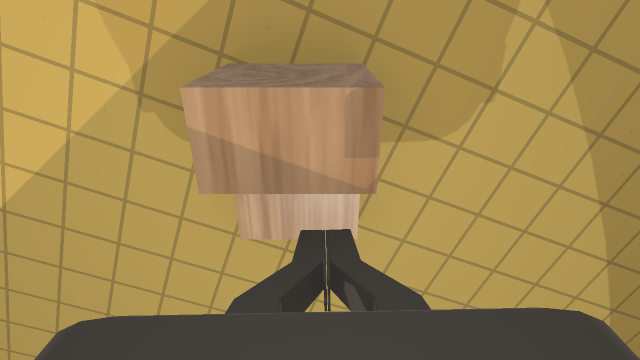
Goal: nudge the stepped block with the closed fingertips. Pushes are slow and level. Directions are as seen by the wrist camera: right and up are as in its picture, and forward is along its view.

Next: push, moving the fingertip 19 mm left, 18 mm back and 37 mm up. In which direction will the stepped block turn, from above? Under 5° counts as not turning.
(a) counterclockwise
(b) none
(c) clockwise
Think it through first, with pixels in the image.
The push goes from (325, 243) to (270, 141).
In the image, it goes mostly up.
The center of mass is at (294, 142). Projected to the push's height, it's at (288, 168).
The push's line passes through the center of mass.
Pushing up, through the center of mass, slides it with almost no turn.
Answer: b

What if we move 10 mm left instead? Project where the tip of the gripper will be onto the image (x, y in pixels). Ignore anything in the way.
(298, 243)

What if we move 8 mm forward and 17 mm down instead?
(325, 282)

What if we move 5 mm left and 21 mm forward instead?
(314, 234)
